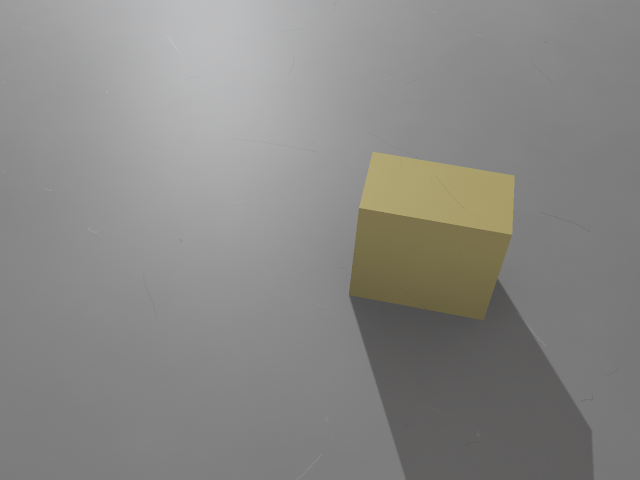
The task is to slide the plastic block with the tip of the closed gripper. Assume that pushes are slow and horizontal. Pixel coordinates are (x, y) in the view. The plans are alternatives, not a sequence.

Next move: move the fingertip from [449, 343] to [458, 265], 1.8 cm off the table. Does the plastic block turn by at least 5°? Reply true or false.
true

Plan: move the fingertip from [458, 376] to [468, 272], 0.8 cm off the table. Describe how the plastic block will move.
It slides, and turns counterclockwise by about 30° (seen from above).

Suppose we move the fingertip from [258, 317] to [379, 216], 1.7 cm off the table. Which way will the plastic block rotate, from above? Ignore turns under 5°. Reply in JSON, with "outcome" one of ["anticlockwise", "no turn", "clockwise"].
{"outcome": "clockwise"}
